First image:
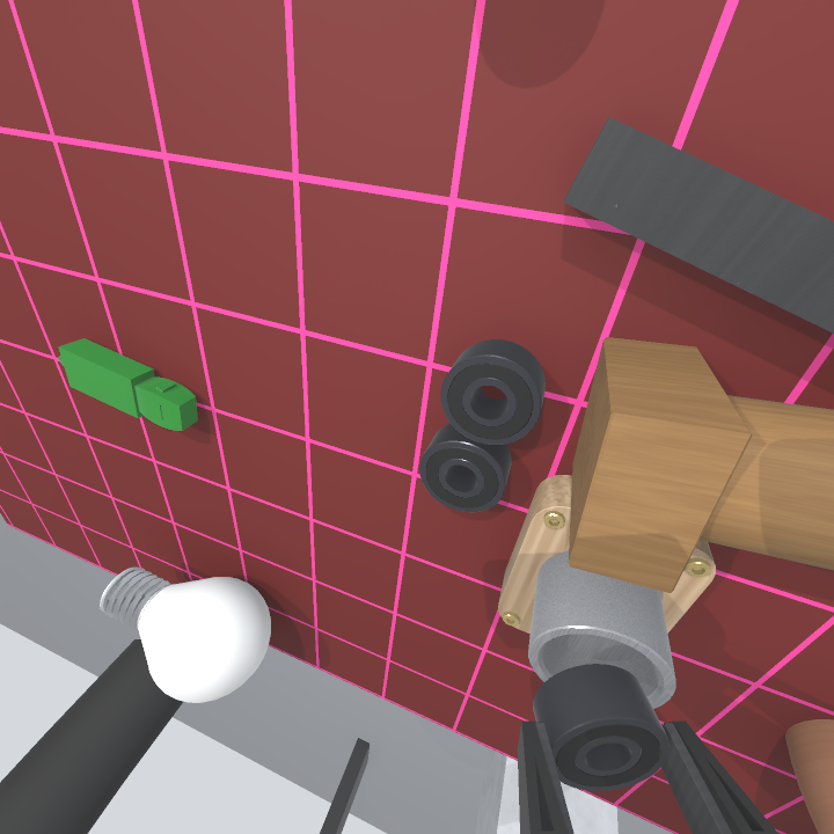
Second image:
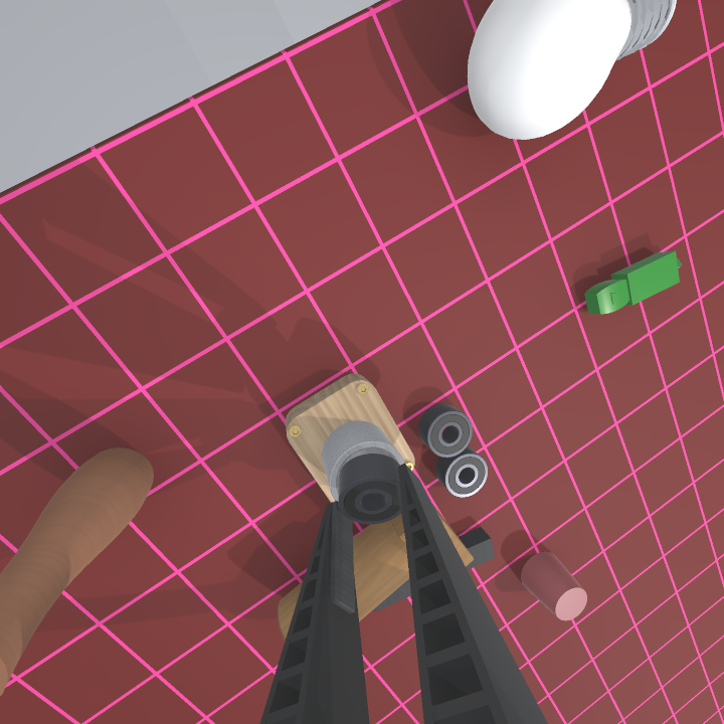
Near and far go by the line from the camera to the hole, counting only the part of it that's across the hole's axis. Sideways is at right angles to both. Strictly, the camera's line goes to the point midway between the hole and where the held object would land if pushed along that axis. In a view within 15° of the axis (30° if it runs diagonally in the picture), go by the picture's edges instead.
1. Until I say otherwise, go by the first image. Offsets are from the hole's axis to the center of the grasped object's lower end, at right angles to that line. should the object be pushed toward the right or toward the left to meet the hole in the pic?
toward the right
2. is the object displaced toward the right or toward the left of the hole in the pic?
toward the left
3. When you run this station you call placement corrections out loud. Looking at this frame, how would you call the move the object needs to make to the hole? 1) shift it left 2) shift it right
2
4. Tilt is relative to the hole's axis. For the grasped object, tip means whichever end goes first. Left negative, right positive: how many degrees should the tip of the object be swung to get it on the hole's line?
21°
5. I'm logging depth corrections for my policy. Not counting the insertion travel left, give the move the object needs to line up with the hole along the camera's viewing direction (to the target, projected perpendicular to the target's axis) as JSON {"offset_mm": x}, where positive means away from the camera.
{"offset_mm": -3}
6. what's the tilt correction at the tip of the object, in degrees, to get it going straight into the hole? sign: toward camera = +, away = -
+5°
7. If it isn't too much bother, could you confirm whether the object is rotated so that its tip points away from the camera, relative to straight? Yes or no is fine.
Yes
